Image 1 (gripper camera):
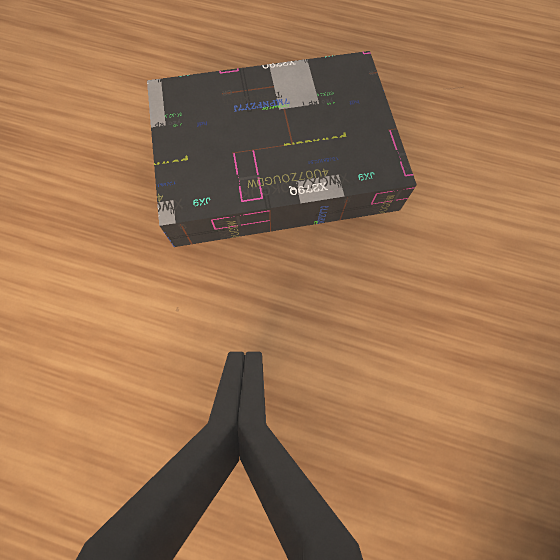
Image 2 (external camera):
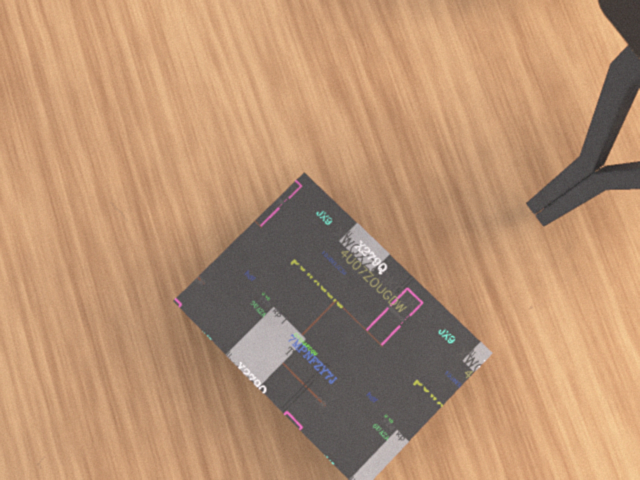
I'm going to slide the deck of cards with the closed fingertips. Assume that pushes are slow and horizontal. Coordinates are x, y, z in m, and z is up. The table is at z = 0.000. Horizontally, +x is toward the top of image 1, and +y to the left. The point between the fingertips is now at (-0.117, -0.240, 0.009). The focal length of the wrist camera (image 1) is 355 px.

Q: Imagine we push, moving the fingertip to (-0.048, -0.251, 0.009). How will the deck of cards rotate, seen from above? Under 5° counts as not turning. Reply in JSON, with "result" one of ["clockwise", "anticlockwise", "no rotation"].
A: {"result": "no rotation"}

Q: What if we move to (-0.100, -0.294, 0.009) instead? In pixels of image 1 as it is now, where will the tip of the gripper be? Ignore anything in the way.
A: (410, 318)
